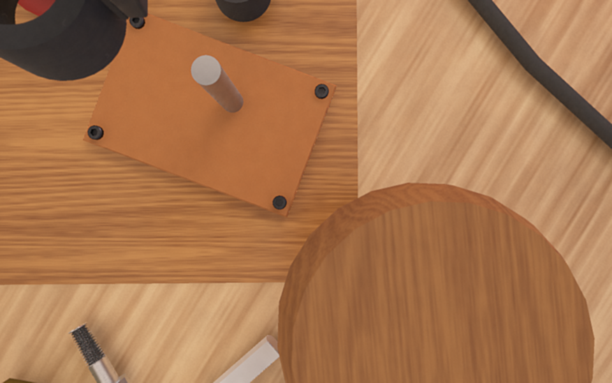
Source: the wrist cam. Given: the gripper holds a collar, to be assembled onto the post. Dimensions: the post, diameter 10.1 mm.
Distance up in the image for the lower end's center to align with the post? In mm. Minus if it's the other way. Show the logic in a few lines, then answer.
Lower end at [61, 20], post at [205, 70]
Gap along the axis ≈ 36.5 mm
Pushed straight on, it lands at [146, 78]
Its miss has a component of 8.5 px down in the image
Scale that way ≈ 2.98 px/mm
Offset = 8.5 / 2.98 = 2.9 mm
So: 2.9
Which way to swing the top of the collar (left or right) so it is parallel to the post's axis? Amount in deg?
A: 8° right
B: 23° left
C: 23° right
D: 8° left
D
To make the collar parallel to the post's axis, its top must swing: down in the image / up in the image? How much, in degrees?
0°
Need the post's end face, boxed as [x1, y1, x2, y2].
[191, 55, 220, 85]
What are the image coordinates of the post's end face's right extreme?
[220, 70]
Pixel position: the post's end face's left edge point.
[191, 70]
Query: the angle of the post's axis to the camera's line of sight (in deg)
26°
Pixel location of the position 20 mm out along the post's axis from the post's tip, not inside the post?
[182, 42]
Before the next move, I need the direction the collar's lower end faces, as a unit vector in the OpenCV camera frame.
[-0.14, 0.00, 0.99]
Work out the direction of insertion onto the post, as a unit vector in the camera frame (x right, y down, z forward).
[0.00, -0.01, 1.00]
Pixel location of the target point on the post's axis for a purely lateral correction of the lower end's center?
[152, 7]
